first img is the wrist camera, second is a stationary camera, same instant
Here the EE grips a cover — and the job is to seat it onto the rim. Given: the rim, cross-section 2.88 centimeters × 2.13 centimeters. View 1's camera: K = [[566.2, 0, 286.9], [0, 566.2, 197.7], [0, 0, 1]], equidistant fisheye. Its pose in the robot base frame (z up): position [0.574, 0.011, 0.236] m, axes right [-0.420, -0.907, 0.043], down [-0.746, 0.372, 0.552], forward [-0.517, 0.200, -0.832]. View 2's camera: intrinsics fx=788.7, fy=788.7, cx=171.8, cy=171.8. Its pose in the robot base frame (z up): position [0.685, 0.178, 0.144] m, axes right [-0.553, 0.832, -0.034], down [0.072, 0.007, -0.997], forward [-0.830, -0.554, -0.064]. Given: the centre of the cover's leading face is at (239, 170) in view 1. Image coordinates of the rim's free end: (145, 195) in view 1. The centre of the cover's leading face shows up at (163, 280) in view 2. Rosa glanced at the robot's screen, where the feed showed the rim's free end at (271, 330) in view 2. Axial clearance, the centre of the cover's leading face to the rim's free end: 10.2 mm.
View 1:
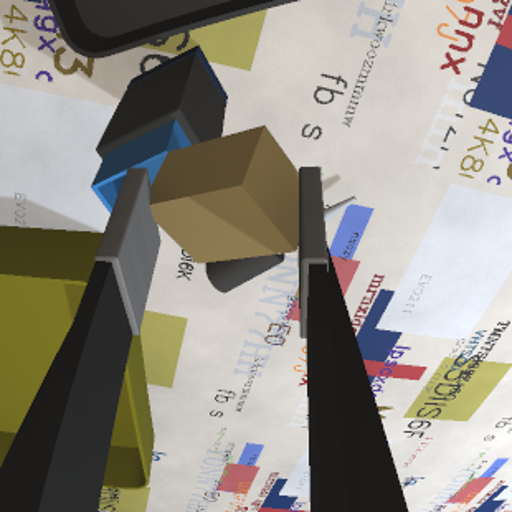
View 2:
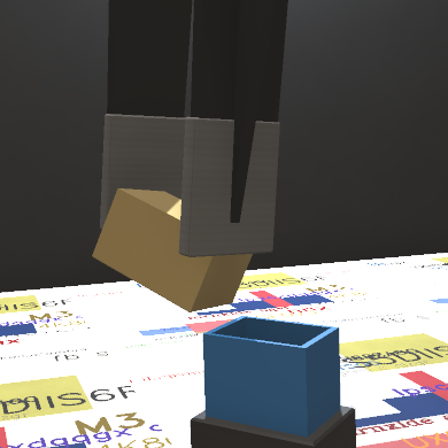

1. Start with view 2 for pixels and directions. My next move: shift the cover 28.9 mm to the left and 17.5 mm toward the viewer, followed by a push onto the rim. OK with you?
No. That move goes the wrong way. Tilt the cover's rear end 23 degrees to the left and 4 degrees away from the viewer, pivoting on its leading end. Turn it 3 degrees clockwise, as seen from its rear end. Shift the cover 28.9 mm to the right and 17.5 mm toward the viewer. Then push it straight on.
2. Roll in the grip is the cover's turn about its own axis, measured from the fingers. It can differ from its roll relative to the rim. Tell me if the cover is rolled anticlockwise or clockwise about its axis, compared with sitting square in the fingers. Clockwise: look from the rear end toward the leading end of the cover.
Anticlockwise
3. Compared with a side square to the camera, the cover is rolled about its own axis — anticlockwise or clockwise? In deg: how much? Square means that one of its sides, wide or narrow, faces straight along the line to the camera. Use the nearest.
26 degrees clockwise
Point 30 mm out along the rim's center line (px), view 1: (127, 255)
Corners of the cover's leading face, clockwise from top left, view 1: (168, 151), (265, 124), (312, 191), (218, 208)
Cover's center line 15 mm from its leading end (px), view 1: (223, 211)
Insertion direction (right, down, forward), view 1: [-0.04, -0.55, 0.83]
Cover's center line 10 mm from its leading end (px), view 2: (175, 248)
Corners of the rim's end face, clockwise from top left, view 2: (202, 333), (242, 315), (339, 327), (305, 348)
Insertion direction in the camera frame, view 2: [0.03, 1.00, 0.06]
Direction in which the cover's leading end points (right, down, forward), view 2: [-0.36, 0.92, 0.14]
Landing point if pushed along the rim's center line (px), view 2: (164, 316)
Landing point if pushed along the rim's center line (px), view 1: (240, 153)
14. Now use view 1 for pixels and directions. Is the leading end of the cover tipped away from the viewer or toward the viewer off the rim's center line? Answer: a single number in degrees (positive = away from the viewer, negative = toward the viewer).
-21
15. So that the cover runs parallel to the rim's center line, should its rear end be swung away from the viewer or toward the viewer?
Toward
